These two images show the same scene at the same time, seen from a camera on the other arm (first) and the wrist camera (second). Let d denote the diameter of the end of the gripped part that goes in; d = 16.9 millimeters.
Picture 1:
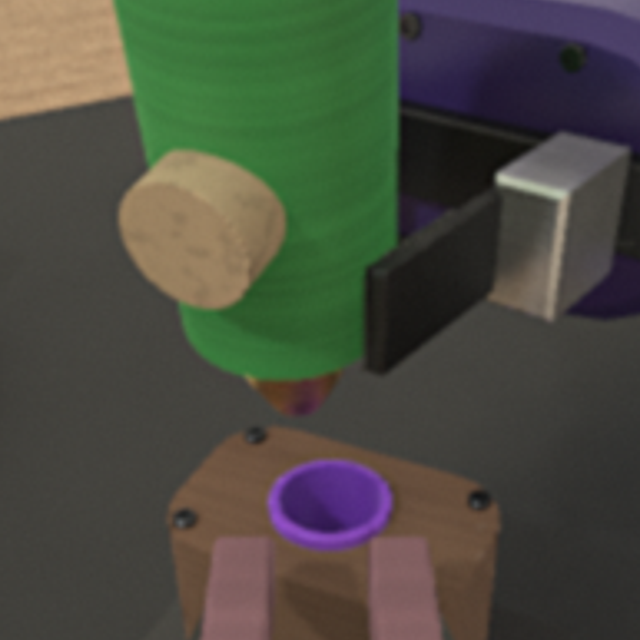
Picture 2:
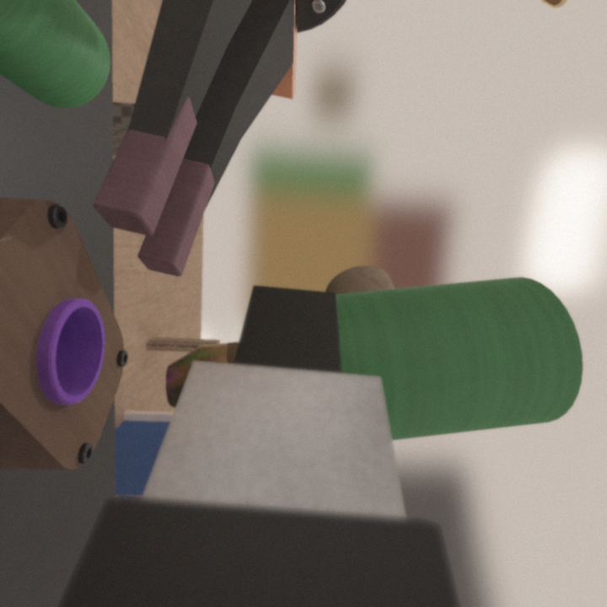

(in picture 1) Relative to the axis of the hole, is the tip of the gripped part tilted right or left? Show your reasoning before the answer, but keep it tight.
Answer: Tip at [298, 398]
50 mm back along its center line: [272, 150]
If it were straight, that would be at [286, 126]
The difference has a component of 13.3 px left
At about 6.81 px/mm, that's 13.3 / 6.81 = 2.0 mm
Its back end leans asin(2.0 / 50) = 2° that way, so its tip points right
=> Right
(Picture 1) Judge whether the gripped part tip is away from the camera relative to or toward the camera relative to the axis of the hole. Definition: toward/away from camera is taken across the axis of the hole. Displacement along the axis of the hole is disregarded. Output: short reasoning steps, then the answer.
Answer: Picture 1: tip at [298, 398], hole at [330, 498]
Picture 2: tip at [170, 385], hole at [81, 350]
Let g be the gap along the axis, d the offset away from picture 1's camera, and s the offset to the right in picture 1
s ≈ -5.1 mm
In picture 1 it looks 18.0 mm out along the axis: 0.75 g + 0.66 d + 0.01 s = 18.0
In picture 2 it looks 7.1 mm across the axis (down is positive): 0.99 d - 0.14 s = 7.1
Solving: g = 18.4 mm, d = 6.5 mm
=> Away
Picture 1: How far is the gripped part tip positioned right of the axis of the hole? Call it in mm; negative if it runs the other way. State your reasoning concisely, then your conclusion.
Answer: Tip at [298, 398], hole at [330, 498]
Gap along the axis ≈ 18.5 mm
Pushed straight in, it lands at [302, 476]
Its miss has a component of 27.4 px left
Scale that way ≈ 5.33 px/mm
Offset = 27.4 / 5.33 = 5.1 mm
=> -5.1
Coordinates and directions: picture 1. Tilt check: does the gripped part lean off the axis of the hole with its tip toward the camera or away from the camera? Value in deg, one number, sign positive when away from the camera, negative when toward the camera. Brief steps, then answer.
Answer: If it were straight, the gripped part would be seen about 54° from end-on
It's seen about 46° from end-on
Its back end leans 54 - 46 = 8° toward the camera, so its tip points away from the camera
=> 8
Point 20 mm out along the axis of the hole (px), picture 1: [328, 411]
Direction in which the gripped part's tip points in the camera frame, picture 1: [0.06, 0.65, 0.76]
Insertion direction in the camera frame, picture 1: [0.02, 0.75, 0.66]
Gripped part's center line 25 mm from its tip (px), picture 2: [279, 373]
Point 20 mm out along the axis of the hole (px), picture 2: [174, 354]
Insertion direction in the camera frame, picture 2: [-1.00, -0.04, -0.05]
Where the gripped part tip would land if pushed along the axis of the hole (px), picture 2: [87, 382]
